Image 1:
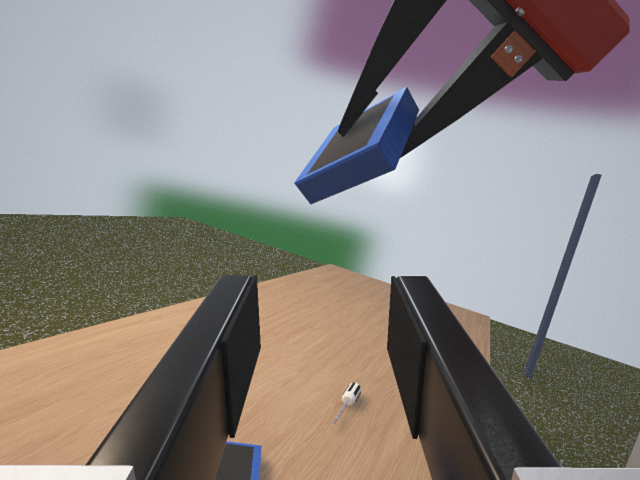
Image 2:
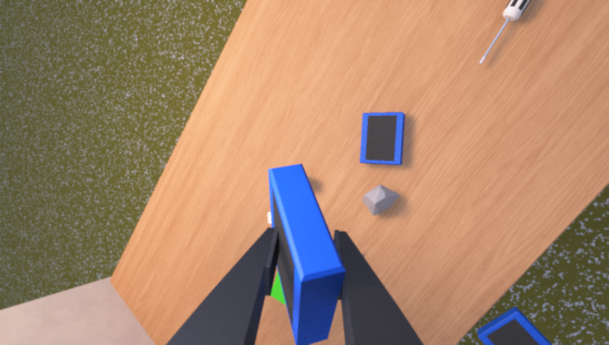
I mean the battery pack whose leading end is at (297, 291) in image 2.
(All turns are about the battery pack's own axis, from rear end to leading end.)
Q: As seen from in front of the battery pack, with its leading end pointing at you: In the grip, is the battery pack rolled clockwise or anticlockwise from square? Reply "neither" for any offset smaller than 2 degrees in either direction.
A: Clockwise
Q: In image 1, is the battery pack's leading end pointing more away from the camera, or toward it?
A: Toward
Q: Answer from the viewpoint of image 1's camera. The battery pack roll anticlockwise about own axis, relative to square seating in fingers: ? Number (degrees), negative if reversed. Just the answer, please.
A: -19
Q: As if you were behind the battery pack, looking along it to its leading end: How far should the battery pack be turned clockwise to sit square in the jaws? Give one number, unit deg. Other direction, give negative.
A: 19
